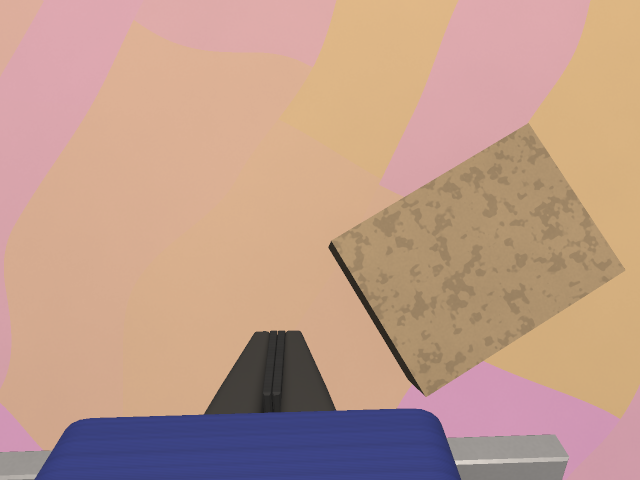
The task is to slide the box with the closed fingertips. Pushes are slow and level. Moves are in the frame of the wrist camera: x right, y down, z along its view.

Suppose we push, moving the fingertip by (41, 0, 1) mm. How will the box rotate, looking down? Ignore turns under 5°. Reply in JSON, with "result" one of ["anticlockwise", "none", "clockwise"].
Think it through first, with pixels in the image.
The push goes from (278, 345) to (418, 343).
In the image, it goes mostly right.
The center of mass is at (464, 257). Projected to the push's height, it's at (471, 256).
The push's line passes below the center of mass.
Pushing right, below the center of mass, turns it counterclockwise.
Answer: {"result": "anticlockwise"}
